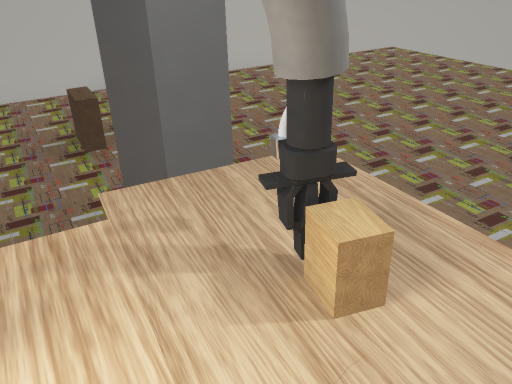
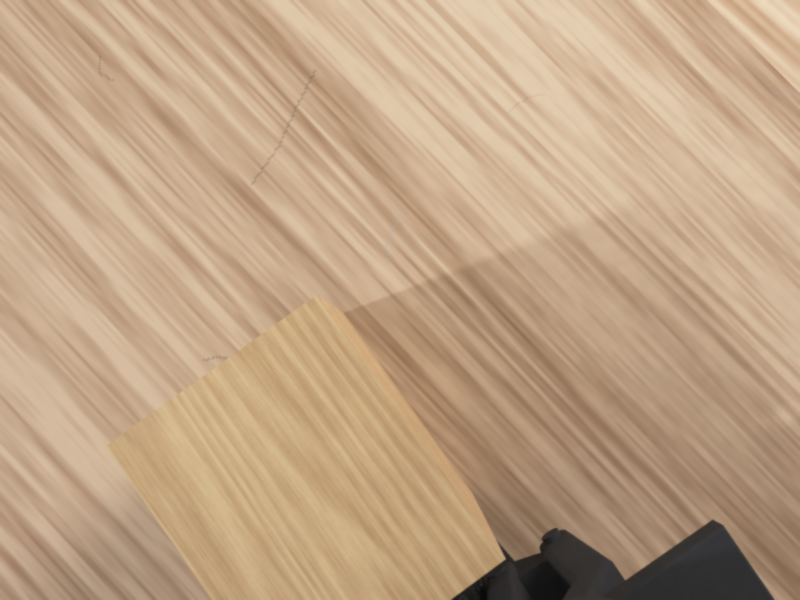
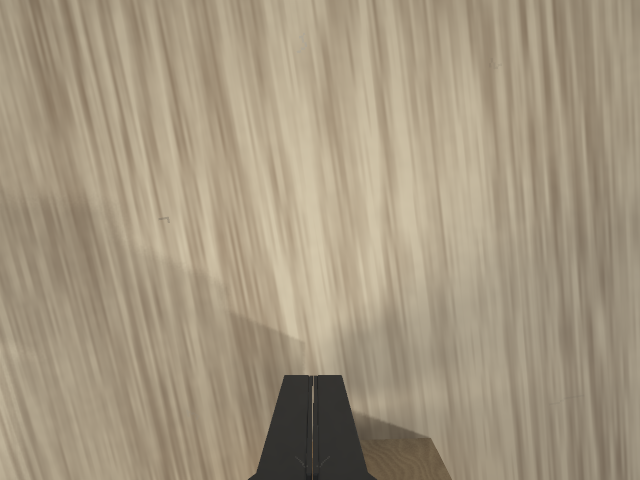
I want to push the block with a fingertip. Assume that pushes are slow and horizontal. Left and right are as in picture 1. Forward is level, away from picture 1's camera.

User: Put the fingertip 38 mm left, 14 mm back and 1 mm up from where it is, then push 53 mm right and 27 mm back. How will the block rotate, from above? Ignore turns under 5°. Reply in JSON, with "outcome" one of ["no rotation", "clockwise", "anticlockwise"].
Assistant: {"outcome": "clockwise"}
